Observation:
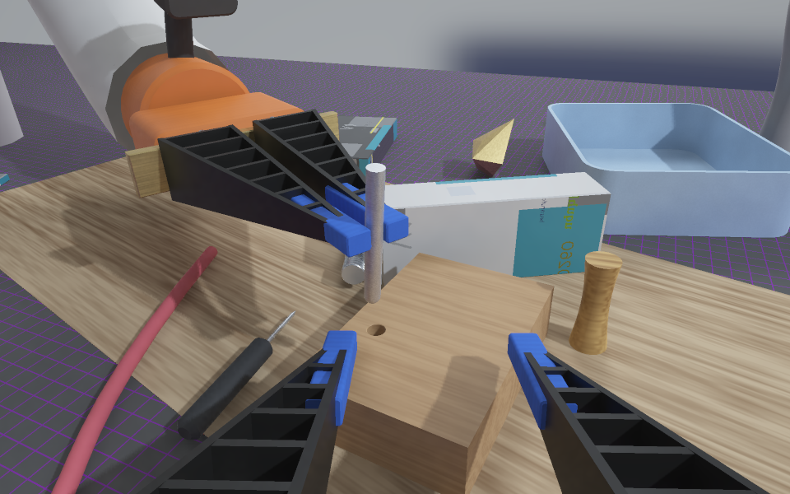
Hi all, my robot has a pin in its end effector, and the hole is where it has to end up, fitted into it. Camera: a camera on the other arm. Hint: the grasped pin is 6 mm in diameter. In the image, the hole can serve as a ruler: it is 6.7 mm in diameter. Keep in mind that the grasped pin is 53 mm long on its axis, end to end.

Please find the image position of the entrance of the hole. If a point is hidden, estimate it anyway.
(376, 329)
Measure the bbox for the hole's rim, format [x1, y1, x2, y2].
[367, 324, 385, 335]
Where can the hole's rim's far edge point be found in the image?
(375, 324)
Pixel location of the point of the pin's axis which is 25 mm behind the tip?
(373, 244)
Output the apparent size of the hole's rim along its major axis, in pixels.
18 px
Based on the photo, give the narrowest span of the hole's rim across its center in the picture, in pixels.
11 px
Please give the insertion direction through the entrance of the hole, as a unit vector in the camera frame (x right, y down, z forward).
[0.02, 0.88, 0.48]
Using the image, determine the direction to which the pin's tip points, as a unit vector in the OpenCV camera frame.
[-0.05, 0.81, 0.58]
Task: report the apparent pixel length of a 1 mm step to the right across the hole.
2.7
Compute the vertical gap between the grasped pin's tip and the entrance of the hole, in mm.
11.4 mm
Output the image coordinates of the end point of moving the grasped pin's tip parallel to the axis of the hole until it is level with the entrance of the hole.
(373, 327)
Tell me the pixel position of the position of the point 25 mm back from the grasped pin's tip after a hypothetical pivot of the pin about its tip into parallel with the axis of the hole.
(369, 239)
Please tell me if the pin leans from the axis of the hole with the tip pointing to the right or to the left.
left
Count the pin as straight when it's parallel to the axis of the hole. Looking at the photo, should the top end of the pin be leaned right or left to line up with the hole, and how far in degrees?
Left, 3°
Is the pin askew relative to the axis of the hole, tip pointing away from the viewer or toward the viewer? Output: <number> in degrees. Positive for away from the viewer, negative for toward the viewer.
7
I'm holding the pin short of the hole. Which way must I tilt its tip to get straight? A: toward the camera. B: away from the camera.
A
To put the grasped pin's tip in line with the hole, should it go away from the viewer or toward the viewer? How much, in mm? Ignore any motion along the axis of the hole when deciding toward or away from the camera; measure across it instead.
toward, 1.6 mm
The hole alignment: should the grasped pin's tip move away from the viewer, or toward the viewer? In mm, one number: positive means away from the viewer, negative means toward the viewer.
-1.6
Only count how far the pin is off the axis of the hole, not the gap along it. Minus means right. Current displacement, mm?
1.0 mm
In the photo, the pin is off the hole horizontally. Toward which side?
The left side
